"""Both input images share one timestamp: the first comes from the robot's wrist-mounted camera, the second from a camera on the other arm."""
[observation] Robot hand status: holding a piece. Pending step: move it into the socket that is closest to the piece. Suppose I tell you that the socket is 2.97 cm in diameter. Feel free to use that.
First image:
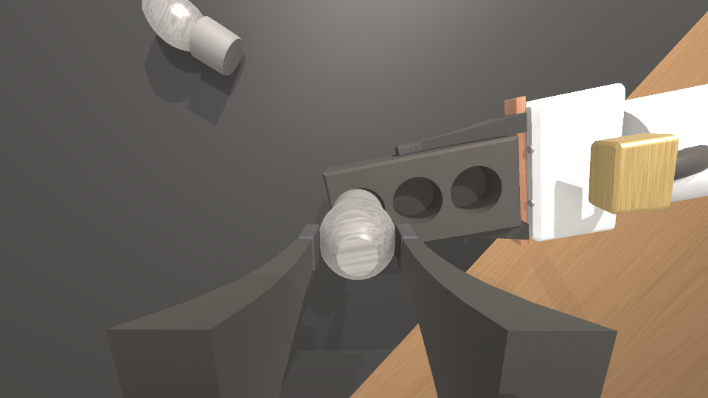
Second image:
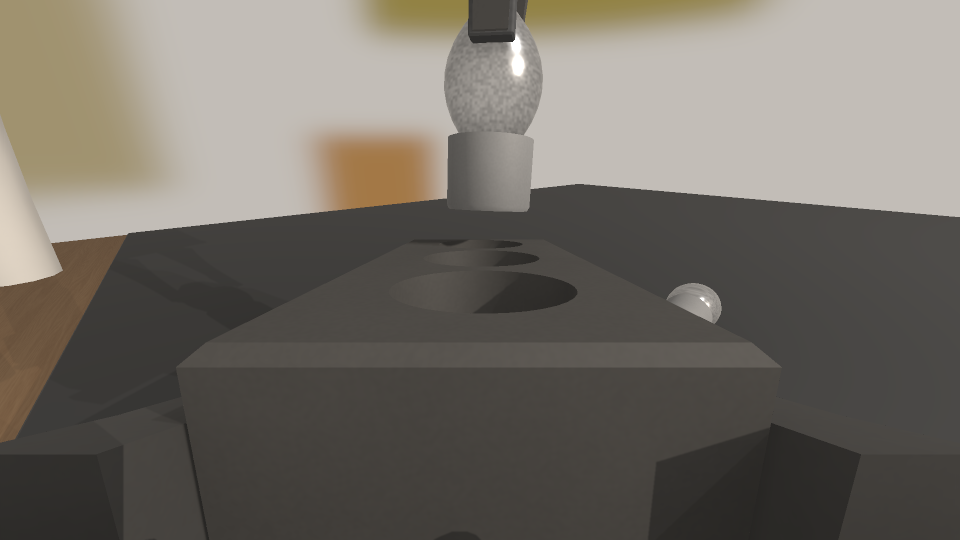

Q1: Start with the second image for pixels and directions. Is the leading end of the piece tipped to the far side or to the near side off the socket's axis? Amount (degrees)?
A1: far side, 1°

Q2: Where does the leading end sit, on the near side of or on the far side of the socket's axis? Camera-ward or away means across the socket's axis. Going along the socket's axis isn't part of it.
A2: far side

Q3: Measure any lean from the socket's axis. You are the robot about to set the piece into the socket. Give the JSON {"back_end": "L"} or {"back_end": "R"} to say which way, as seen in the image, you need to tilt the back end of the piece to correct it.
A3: {"back_end": "L"}
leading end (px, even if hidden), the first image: (357, 213)
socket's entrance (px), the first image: (361, 211)
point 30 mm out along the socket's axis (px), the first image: (361, 228)
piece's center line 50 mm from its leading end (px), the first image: (357, 246)
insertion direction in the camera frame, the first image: [0.03, -0.27, 0.96]
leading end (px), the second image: (487, 209)
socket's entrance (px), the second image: (480, 243)
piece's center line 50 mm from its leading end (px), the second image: (494, 50)
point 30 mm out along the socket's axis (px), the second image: (480, 154)
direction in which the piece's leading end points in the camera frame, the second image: [-0.04, 0.97, 0.23]
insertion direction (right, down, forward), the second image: [0.00, 0.98, 0.21]
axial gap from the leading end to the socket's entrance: 11.8 mm
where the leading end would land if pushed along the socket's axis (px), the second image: (487, 243)
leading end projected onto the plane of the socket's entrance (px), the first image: (357, 208)
